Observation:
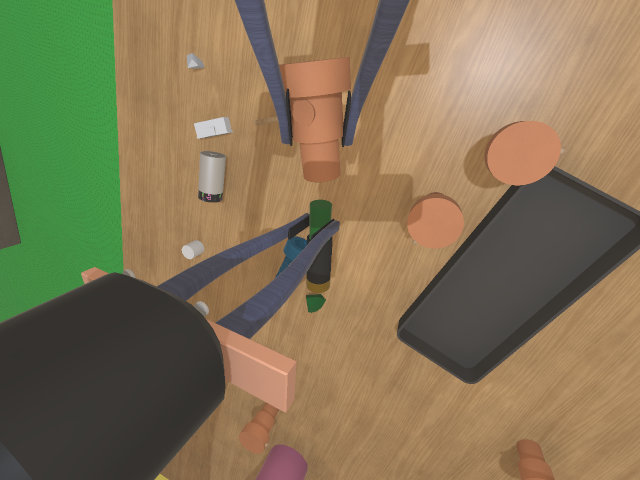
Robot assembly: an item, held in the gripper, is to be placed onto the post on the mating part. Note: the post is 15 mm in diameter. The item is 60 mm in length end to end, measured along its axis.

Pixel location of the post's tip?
(320,204)
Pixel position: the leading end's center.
(322,175)
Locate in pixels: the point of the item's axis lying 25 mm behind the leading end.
(318,133)
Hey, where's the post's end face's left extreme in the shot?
(309,203)
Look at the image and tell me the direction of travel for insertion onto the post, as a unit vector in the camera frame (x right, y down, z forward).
[-0.03, 0.85, 0.53]
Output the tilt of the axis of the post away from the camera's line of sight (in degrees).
64.9 degrees
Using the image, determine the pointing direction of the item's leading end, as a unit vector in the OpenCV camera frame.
[0.09, 0.85, 0.52]
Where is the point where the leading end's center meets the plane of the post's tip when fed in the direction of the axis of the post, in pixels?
(321,209)
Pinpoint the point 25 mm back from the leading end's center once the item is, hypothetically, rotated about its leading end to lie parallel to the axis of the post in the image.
(323,132)
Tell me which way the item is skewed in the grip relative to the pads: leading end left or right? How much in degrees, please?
right, 7.1 degrees
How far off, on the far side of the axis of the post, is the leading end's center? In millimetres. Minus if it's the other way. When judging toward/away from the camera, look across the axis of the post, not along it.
-8
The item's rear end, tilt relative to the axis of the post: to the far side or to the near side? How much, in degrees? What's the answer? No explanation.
far side, 0.4 degrees
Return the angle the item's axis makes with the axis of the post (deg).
7.2 degrees
